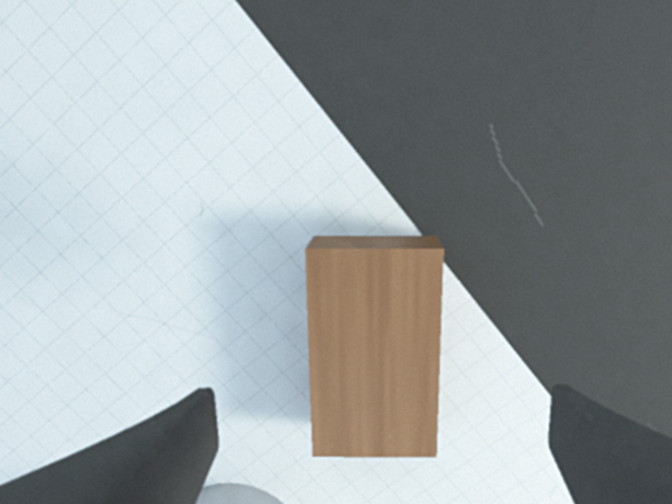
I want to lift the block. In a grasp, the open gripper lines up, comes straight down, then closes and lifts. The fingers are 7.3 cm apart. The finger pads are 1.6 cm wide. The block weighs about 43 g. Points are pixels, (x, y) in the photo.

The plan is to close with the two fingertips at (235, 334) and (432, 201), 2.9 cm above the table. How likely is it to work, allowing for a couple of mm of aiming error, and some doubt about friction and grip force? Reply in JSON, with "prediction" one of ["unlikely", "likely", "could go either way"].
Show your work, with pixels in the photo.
Way in: clear.
Between the pads: nothing. They close 0.5 cm short of it.
Answer: {"prediction": "unlikely"}
